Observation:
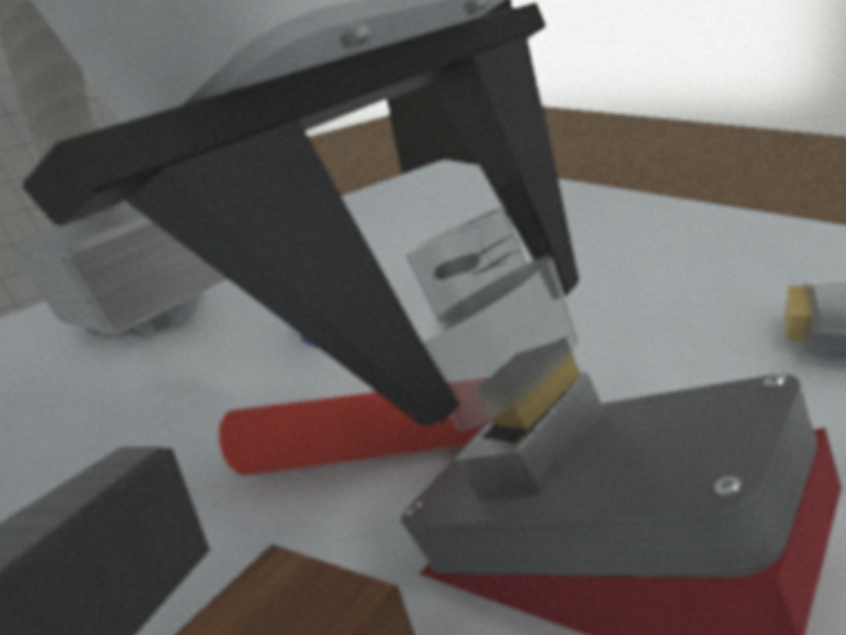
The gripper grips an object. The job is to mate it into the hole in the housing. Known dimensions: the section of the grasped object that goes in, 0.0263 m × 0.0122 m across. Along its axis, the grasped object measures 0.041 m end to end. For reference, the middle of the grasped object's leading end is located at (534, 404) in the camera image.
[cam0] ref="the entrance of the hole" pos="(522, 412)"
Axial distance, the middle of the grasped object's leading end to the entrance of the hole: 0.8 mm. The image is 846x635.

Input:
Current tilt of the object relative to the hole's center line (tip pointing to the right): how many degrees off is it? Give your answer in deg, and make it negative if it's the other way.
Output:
-2.6

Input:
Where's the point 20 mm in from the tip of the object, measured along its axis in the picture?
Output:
(498, 324)

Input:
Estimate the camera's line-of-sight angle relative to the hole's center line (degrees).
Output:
70.4

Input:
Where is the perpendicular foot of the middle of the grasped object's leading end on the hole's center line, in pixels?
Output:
(521, 409)

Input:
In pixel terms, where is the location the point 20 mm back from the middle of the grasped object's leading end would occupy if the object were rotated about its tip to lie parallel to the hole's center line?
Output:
(495, 326)

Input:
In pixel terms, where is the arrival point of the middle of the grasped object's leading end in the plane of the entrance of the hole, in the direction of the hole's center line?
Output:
(536, 407)
